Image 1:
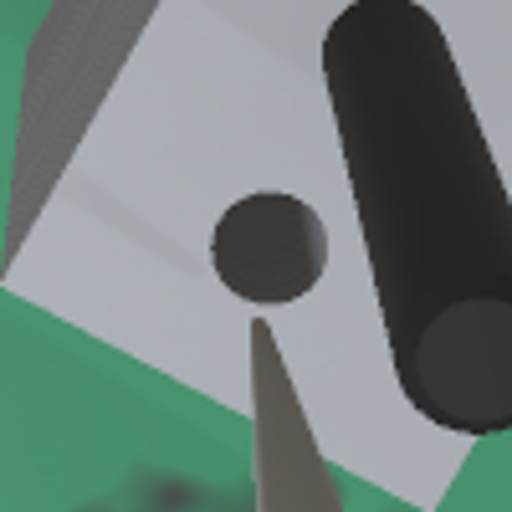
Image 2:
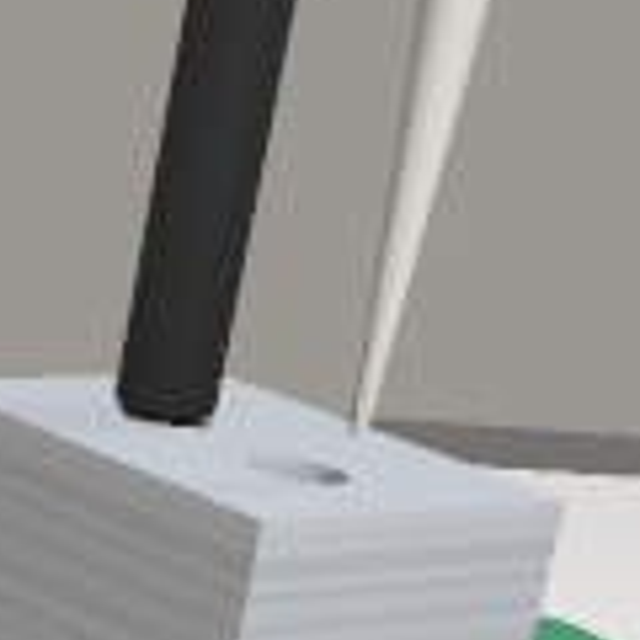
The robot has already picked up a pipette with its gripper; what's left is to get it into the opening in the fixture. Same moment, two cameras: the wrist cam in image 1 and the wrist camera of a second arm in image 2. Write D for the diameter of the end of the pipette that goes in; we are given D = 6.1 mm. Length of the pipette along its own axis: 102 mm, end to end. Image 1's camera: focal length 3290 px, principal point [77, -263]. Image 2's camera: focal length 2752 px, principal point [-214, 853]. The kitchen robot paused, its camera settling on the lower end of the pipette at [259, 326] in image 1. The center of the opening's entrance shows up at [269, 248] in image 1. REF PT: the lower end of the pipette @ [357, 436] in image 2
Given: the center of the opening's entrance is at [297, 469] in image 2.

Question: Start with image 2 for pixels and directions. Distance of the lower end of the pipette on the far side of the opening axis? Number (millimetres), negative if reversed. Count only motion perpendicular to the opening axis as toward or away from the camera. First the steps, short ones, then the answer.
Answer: Image 2: tip at [357, 436], opening at [297, 469]
Image 1: tip at [259, 326], opening at [269, 248]
Let g be the gap along the axis, d the offset away from image 2's camera, and s the offset to the right in image 2
s ≈ 3.7 mm
In image 2 it looks 3.2 mm out along the axis: 0.98 g + 0.21 d = 3.2
In image 1 it looks -1.4 mm across the axis (right is positive): 1.0 d + 0.08 s = -1.4
Solving: g = 3.6 mm, d = -1.7 mm
Answer: -1.7

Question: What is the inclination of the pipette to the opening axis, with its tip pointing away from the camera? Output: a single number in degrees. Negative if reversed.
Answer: -2

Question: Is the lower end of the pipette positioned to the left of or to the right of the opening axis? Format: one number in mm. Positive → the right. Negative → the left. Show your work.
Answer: Tip at [357, 436], opening at [297, 469]
Gap along the axis ≈ 3.6 mm
Pushed straight in, it lands at [346, 483]
Its miss has a component of 51.3 px to the right
Scale that way ≈ 13.71 px/mm
Offset = 51.3 / 13.71 = 3.7 mm
Answer: 3.7
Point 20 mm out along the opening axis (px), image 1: [284, 352]
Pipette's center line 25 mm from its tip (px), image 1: [290, 472]
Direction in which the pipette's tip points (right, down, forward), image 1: [-0.02, -0.15, 0.99]
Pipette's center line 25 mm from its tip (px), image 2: [434, 85]
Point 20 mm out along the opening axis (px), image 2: [353, 198]
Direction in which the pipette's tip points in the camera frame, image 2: [-0.14, 0.93, 0.35]
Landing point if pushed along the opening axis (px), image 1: [256, 308]
